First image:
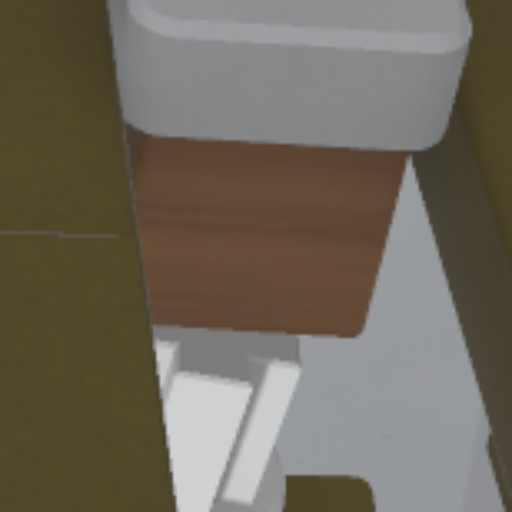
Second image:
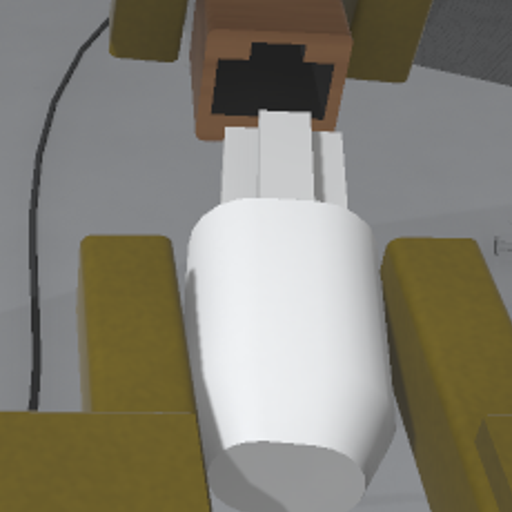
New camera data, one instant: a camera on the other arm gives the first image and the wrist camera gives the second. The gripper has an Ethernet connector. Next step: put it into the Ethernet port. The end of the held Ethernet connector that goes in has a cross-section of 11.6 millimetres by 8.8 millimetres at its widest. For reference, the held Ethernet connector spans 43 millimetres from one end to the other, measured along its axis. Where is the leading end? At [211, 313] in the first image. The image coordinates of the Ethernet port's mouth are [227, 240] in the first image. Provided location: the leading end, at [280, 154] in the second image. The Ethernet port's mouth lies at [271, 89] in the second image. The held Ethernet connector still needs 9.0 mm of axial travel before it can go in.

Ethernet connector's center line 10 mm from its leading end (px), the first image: [180, 410]
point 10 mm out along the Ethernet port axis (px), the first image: [207, 347]
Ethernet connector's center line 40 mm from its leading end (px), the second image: [285, 455]
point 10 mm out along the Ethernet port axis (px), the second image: [280, 144]
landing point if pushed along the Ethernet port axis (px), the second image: [272, 104]
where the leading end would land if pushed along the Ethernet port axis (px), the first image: [230, 217]
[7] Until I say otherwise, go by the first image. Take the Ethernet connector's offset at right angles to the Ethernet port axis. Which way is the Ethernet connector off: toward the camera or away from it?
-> Away from the camera, 2.0 mm.
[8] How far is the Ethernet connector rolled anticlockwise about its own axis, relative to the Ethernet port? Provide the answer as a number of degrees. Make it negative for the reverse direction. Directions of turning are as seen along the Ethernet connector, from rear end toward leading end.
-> 3
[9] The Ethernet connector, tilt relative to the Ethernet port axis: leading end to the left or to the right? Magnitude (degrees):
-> right, 5 degrees
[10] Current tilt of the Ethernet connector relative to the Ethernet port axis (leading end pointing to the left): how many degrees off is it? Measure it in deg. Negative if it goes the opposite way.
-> -5
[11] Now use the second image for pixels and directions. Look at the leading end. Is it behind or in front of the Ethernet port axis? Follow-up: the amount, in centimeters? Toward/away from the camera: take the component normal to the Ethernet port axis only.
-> behind, 0.20 cm
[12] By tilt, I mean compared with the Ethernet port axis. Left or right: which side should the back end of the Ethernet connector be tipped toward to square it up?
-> Right
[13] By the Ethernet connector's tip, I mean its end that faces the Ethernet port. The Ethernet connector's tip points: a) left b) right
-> b
